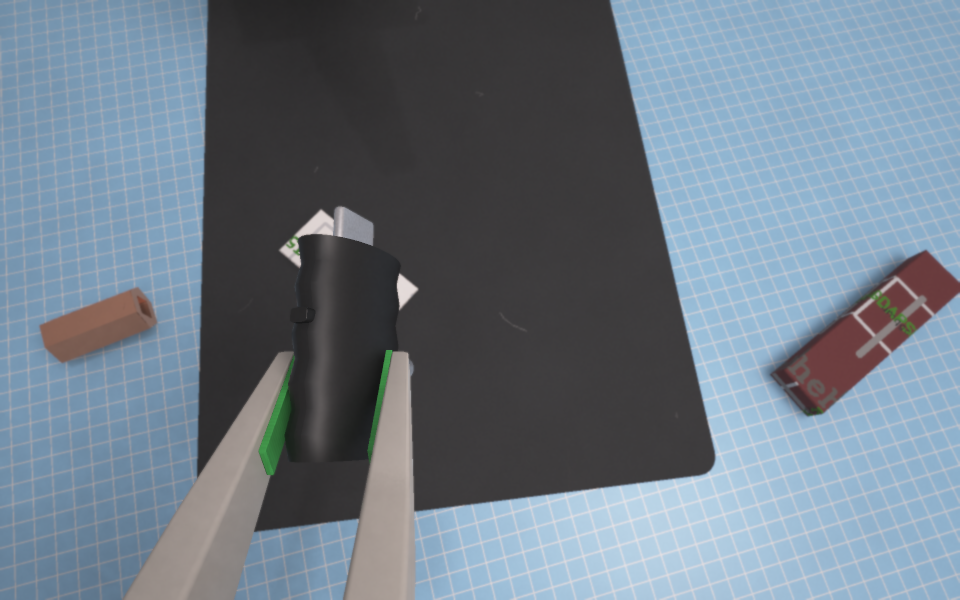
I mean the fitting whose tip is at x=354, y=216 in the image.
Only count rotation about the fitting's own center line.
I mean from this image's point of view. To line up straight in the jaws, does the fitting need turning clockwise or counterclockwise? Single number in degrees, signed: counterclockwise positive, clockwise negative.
-23
